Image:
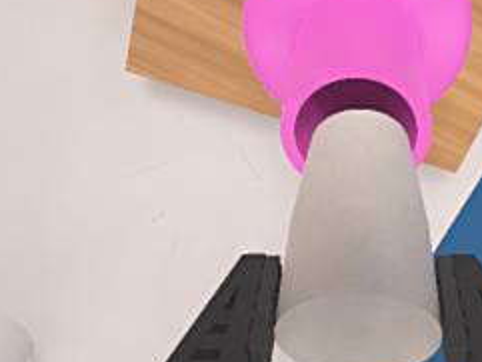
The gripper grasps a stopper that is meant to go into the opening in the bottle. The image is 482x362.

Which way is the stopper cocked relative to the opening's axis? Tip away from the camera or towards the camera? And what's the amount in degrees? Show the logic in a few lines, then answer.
If it were straight, the stopper would be seen about 32° from end-on
It's seen about 45° from end-on
Its tail end leans 45 - 32 = 13° away from the camera, so its tip points towards the camera
Final answer: towards, 13°
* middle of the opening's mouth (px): (355, 133)
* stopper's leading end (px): (359, 146)
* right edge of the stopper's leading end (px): (408, 146)
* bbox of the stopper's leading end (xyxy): [311, 109, 408, 179]
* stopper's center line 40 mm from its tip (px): (357, 337)
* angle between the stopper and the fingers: 18°
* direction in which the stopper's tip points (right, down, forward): [0.02, -0.75, 0.66]
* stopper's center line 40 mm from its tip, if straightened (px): (359, 300)
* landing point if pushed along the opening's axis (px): (359, 129)
